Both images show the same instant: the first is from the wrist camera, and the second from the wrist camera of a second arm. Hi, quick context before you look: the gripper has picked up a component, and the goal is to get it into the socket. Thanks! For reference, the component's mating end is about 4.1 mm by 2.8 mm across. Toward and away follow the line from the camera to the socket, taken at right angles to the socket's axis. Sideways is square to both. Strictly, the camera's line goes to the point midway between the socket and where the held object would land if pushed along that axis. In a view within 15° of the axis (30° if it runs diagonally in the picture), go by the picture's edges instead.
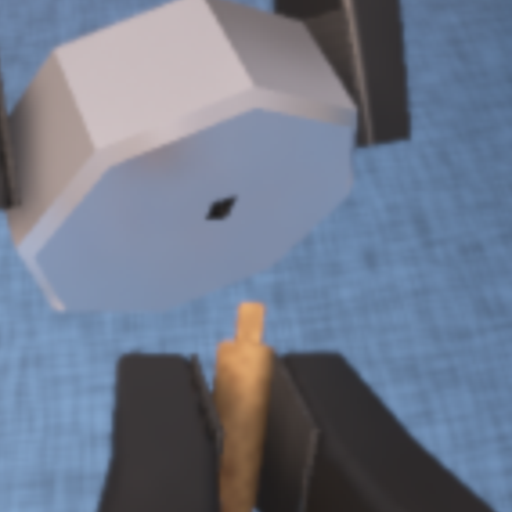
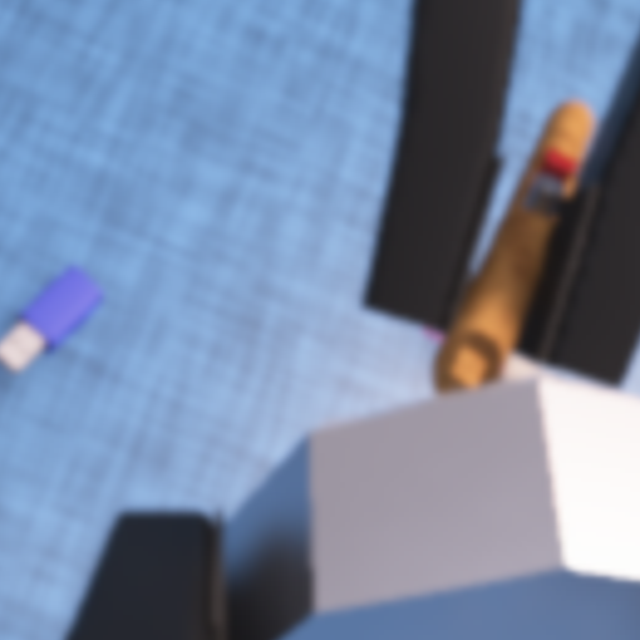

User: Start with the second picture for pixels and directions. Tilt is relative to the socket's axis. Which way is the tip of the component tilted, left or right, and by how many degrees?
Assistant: Left, 16.5 degrees

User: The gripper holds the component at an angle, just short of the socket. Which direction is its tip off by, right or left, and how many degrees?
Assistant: Left, 16.5 degrees

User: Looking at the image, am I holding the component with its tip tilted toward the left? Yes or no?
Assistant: Yes

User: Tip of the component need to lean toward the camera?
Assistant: No

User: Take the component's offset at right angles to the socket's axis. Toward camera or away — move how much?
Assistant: 2.8 mm toward the camera.

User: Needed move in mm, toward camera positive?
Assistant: 2.8 mm

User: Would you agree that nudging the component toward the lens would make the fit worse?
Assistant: No
